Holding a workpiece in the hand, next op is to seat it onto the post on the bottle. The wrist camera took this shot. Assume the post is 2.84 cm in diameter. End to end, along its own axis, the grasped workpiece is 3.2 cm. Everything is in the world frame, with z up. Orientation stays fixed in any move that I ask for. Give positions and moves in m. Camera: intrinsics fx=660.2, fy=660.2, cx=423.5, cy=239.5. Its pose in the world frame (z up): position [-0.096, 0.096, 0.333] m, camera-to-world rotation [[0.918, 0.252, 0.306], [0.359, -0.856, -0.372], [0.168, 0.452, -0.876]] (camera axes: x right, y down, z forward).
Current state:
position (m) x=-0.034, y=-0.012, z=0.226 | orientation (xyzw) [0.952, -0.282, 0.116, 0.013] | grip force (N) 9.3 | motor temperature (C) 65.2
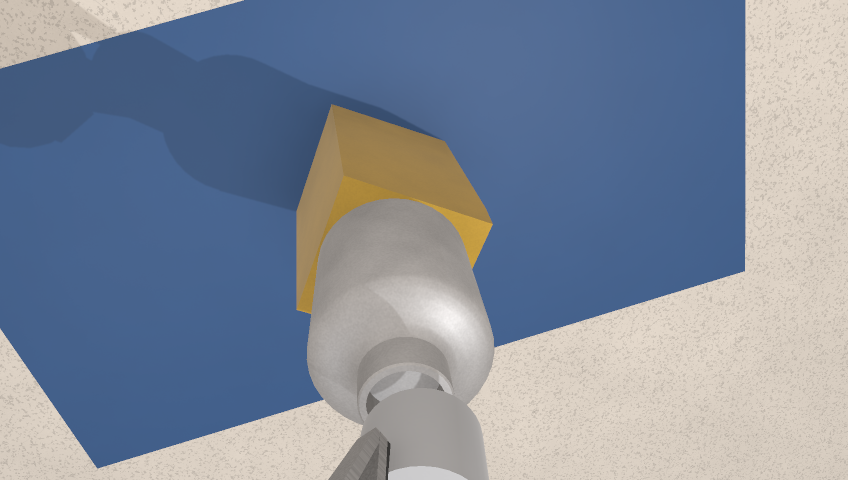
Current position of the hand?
x=-0.034, y=-0.012, z=0.226

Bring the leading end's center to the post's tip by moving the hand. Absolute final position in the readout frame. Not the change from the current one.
x=-0.034, y=-0.015, z=0.208

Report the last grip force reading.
9.3 N

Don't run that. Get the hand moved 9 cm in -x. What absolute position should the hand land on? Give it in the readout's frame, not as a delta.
x=-0.124, y=-0.012, z=0.226
